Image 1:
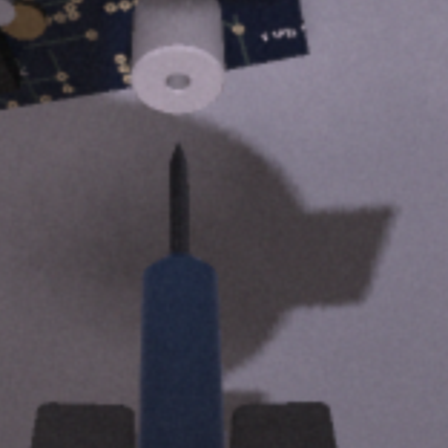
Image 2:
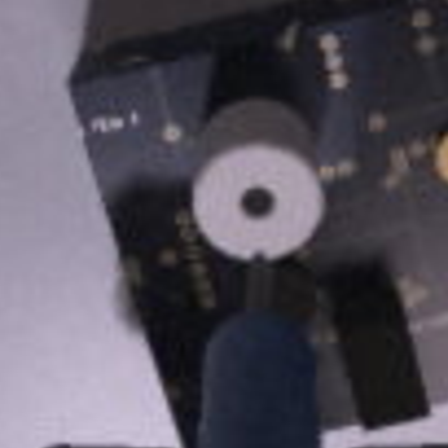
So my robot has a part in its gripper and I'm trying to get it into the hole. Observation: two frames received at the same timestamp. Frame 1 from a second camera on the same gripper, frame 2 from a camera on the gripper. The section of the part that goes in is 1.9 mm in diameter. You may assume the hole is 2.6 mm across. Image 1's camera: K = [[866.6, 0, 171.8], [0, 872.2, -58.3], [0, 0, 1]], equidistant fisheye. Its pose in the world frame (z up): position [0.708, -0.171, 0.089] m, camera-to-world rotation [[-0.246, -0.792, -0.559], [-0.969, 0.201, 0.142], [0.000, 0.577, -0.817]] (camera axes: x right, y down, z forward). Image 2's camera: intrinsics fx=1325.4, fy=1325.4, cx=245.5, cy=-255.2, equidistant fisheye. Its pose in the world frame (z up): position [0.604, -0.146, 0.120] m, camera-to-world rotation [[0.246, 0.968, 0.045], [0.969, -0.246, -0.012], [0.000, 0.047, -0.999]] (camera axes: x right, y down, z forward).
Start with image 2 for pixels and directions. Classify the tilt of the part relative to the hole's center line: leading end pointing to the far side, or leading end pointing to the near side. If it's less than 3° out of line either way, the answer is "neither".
neither
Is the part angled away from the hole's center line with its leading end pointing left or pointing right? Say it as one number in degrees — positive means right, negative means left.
0
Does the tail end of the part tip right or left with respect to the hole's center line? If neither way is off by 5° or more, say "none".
none
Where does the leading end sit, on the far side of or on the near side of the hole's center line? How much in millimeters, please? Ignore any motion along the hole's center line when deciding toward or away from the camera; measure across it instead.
0 mm
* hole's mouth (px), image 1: (178, 83)
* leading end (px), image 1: (178, 143)
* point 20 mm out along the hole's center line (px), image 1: (179, 235)
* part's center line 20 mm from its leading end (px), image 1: (180, 315)
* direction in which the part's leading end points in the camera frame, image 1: [0.00, -0.57, 0.82]
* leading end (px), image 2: (258, 251)
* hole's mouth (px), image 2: (257, 203)
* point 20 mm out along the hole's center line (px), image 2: (260, 318)
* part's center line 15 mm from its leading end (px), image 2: (259, 349)
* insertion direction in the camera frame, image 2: [0.00, -0.05, 1.00]
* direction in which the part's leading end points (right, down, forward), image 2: [0.00, -0.05, 1.00]
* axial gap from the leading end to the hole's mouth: 9 mm
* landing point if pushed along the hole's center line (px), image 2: (257, 205)
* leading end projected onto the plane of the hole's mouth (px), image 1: (178, 81)
